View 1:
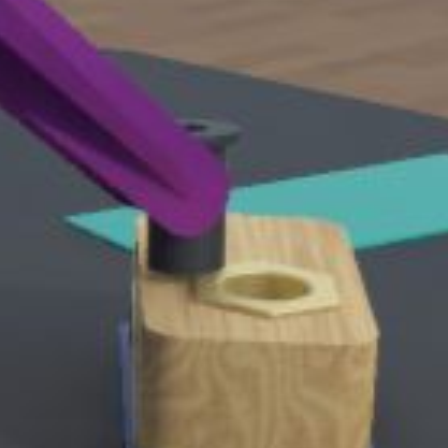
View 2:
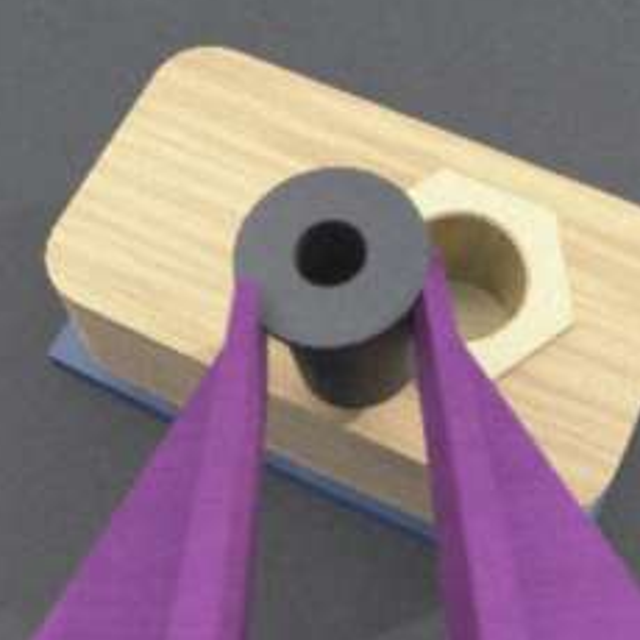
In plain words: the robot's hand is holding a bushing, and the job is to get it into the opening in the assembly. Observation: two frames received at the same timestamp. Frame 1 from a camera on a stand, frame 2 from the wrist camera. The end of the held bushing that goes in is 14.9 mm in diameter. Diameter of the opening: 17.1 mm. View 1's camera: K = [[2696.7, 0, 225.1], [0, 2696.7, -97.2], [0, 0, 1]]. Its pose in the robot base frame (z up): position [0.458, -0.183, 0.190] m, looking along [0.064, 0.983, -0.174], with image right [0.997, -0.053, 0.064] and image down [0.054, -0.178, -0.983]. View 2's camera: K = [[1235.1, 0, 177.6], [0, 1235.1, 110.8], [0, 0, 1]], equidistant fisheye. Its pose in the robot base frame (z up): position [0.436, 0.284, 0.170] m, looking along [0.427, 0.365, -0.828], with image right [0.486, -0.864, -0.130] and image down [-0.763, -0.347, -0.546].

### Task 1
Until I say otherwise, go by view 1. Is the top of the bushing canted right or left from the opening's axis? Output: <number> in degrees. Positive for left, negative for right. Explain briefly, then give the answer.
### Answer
Tip at (186, 265)
20 mm back along its center line: (187, 161)
If it were straight, that would be at (192, 164)
The difference has a component of 5.7 px left
At about 5.3 px/mm, that's 5.7 / 5.3 = 1.1 mm
Its top leans asin(1.1 / 20) = 3° that way, so its tip points right
Answer: 3
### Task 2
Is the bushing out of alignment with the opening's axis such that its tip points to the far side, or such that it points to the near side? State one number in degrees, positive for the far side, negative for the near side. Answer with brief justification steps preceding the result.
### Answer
If it were straight, the bushing would be seen about 72° from end-on
It's seen about 77° from end-on
Its top leans 77 - 72 = 5° to the far side, so its tip points to the near side
Answer: -5
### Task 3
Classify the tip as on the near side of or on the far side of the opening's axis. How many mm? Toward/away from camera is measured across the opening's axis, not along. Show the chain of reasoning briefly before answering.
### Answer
View 1: tip at (186, 265), opening at (265, 285)
View 2: tip at (357, 350), opening at (458, 274)
Let g be the gap along the axis, d the offset away from view 1's camera, and s the offset to the right in view 1
s ≈ -15.2 mm
In view 1 it looks 2.5 mm out along the axis: 0.95 g + 0.31 d = 2.5
In view 2 it looks -10.4 mm across the axis (right is positive): -0.94 d + 0.33 s = -10.4
Solving: g = 0.8 mm, d = 5.7 mm
Answer: 5.7 mm to the far side
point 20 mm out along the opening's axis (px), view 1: (272, 182)
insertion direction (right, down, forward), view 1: [-0.06, 0.98, 0.17]
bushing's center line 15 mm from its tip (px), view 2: (343, 299)
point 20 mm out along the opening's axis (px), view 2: (470, 194)
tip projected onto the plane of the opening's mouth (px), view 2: (357, 353)
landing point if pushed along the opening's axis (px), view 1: (185, 270)
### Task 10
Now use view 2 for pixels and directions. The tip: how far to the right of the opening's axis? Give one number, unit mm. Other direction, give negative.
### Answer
-11.4
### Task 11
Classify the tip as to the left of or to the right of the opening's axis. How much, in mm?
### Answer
11.4 mm left
